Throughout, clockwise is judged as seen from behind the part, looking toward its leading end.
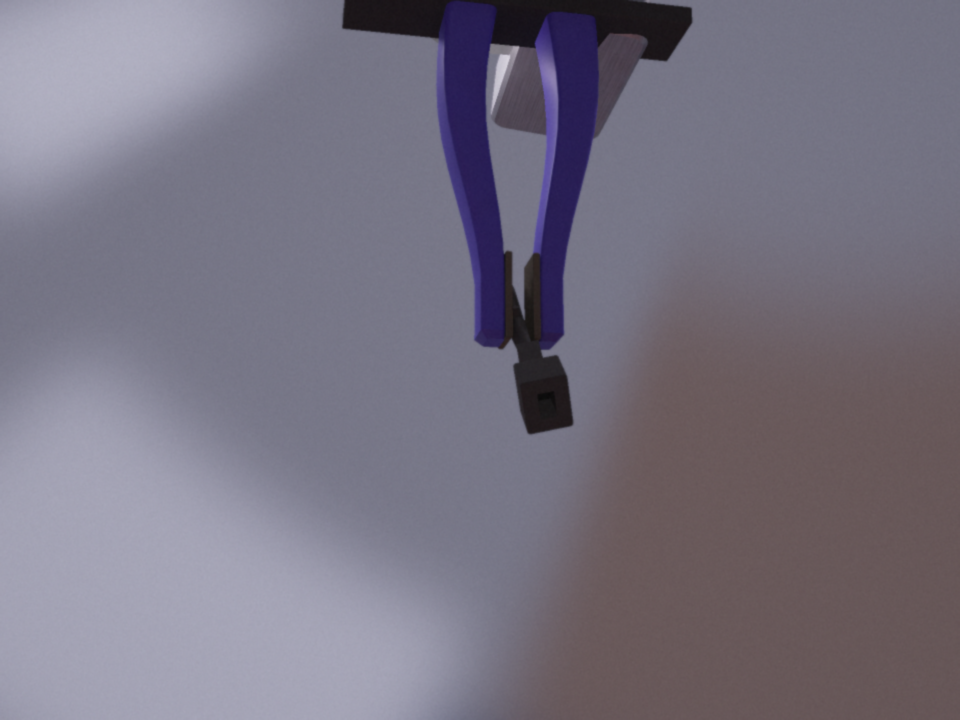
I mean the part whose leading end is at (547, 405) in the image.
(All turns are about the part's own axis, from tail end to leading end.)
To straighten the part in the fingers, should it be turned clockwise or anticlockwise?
Anticlockwise
